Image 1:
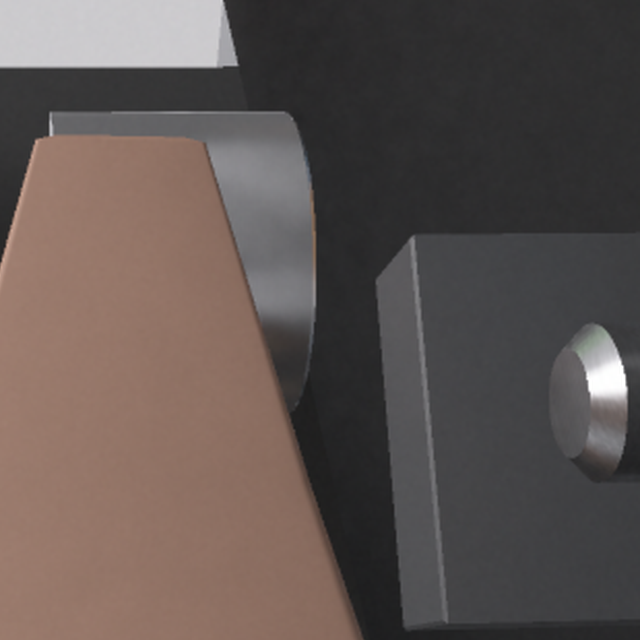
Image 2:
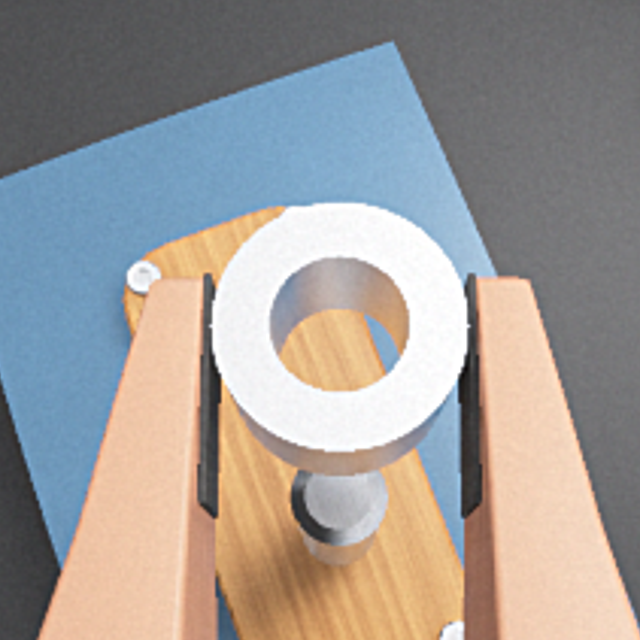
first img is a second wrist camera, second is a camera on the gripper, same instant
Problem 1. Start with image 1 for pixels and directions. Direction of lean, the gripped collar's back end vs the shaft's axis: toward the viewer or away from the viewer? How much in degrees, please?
0°
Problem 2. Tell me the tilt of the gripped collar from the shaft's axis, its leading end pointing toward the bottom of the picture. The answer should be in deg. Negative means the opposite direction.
0
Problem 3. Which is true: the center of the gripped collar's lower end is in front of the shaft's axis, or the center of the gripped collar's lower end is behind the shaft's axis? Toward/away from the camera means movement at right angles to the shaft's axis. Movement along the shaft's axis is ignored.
Behind
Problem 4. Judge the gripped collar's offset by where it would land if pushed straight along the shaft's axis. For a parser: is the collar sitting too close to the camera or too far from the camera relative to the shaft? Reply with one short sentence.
It is too far from the camera.
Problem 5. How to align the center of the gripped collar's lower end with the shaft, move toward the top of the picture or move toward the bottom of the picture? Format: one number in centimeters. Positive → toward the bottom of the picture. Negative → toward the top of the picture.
+1.14
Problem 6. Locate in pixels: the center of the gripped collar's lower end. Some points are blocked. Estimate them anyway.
(285, 263)
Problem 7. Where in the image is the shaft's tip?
(569, 403)
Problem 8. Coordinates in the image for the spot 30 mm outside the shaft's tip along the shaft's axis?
(191, 408)
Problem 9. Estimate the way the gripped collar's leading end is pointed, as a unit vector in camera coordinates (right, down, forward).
[1.00, -0.01, 0.06]
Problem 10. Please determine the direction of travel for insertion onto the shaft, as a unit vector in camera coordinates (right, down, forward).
[1.00, -0.01, 0.06]
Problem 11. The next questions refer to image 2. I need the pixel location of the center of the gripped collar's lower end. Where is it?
(339, 367)
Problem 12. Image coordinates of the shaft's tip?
(338, 495)
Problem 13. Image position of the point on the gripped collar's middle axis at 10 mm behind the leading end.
(339, 345)
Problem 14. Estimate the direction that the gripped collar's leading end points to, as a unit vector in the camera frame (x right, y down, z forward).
[0.00, 0.23, 0.97]
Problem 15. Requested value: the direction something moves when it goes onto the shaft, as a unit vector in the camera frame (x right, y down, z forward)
[0.00, 0.23, 0.97]
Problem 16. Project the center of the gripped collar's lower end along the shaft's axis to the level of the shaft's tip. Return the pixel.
(339, 405)
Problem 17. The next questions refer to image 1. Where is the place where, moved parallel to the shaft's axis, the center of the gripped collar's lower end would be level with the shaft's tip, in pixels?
(554, 261)
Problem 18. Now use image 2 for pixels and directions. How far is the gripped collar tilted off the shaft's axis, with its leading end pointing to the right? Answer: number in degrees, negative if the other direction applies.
0
